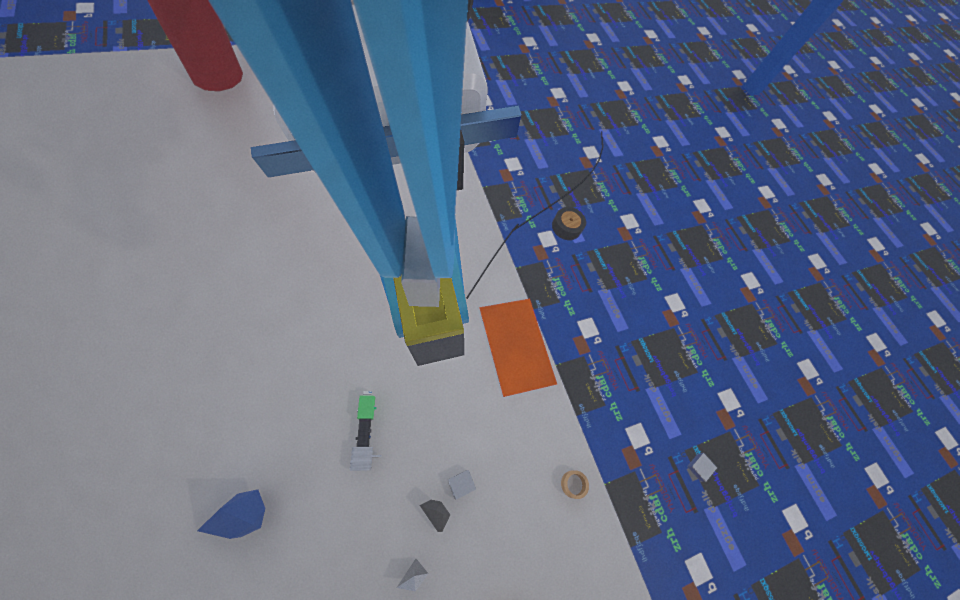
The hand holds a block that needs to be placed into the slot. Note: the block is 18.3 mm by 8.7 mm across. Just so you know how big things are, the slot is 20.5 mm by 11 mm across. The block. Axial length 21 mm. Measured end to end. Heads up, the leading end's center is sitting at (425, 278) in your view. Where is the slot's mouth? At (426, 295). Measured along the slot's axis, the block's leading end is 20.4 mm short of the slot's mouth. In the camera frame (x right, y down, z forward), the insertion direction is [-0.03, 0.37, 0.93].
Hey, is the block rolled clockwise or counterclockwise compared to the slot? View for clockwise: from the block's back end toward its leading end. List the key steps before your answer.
Across its leading end, its midline runs from (413, 277) to (438, 278)
Matched to the slot, that would run from (413, 280) to (438, 275)
So it's rolled about 14° clockwise
So: Clockwise
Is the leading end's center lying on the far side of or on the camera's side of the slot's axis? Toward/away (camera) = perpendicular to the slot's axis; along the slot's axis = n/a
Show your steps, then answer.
Leading end at (425, 278), slot at (426, 295)
Gap along the axis ≈ 20.4 mm
Pushed straight in, it lands at (431, 303)
Its miss has a component of 8.7 px towards the camera
Scale that way ≈ 2.59 px/mm
Offset = 8.7 / 2.59 = 3.4 mm
So: Camera's side
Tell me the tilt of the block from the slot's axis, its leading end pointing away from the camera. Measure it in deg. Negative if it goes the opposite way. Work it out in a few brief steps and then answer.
If it were straight, the block would be seen about 27° from end-on
It's seen about 22° from end-on
Its back end leans 27 - 22 = 5° towards the camera, so its leading end points away from the camera
So: 5
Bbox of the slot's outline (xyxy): [406, 267, 447, 325]
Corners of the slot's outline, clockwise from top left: (406, 273), (435, 267), (447, 319), (416, 325)
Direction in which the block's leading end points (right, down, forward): [-0.08, 0.29, 0.95]
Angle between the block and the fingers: 10°
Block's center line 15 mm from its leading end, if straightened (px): (420, 253)
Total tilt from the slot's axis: 5°
